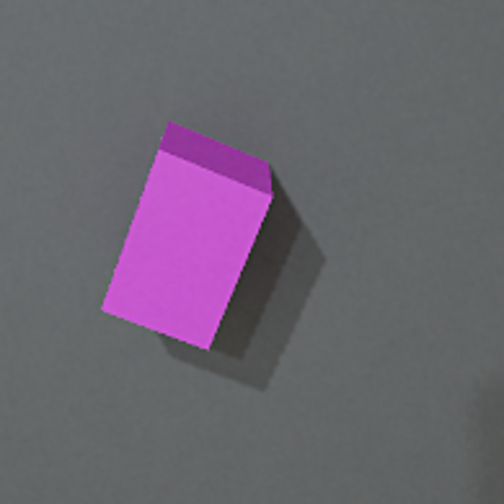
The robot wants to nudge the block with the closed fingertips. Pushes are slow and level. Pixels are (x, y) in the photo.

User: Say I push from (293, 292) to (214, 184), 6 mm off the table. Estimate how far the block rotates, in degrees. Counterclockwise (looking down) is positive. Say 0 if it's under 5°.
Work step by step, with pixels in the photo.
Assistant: In the photo, it goes mostly up.
The center of mass is at (188, 233). Projected to the push's height, it's at (190, 220).
The push's line passes right of the center of mass.
Pushing up, right of the center of mass, turns it counterclockwise.
Answer: 23
